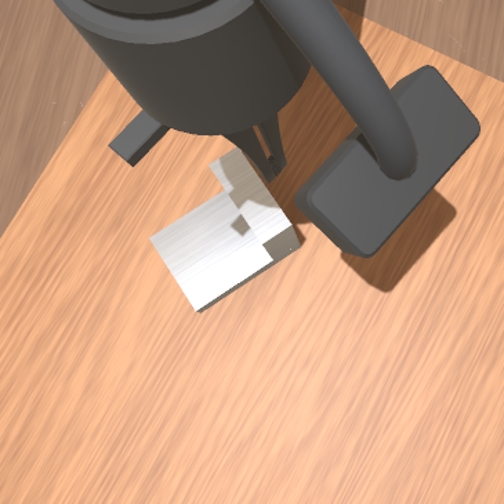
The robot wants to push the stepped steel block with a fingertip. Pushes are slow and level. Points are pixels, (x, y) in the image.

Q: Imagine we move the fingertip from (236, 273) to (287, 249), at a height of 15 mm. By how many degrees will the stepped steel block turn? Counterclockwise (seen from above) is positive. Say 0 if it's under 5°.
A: 27
